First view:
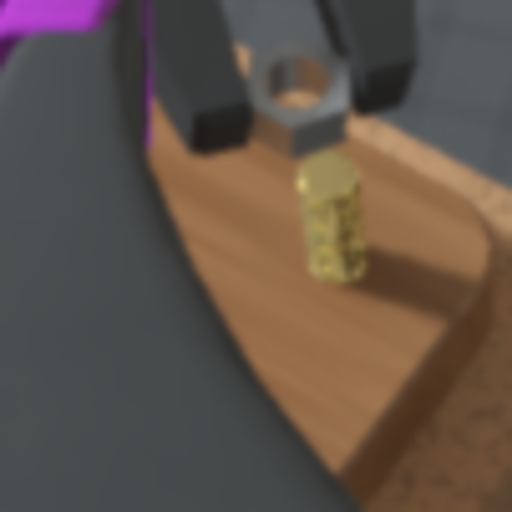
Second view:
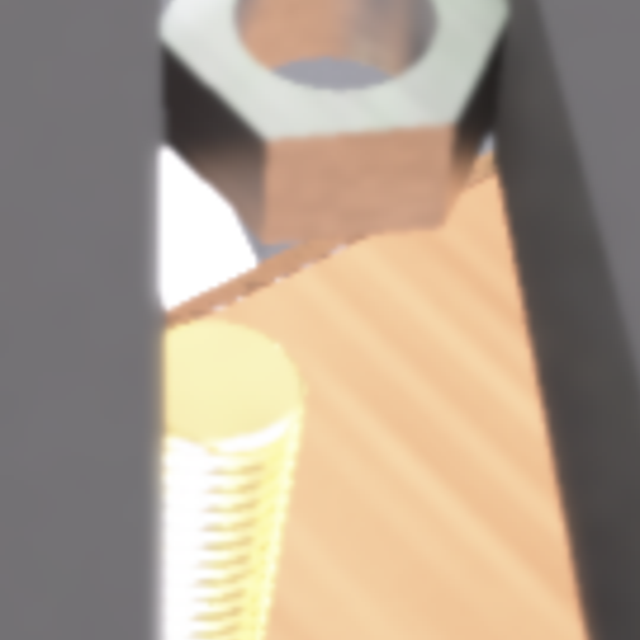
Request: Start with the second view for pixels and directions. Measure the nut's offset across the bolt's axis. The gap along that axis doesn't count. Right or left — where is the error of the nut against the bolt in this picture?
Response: Right

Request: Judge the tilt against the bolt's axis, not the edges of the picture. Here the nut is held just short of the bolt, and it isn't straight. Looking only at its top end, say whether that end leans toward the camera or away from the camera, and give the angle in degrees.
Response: Toward the camera, 5°

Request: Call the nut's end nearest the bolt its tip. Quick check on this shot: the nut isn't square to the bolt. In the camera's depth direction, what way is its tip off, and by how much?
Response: Away from the camera, 5°

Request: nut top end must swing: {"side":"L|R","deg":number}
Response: {"side":"R","deg":4}

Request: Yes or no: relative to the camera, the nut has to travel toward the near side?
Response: Yes

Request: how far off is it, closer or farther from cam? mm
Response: farther, 1 mm

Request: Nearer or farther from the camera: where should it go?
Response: nearer
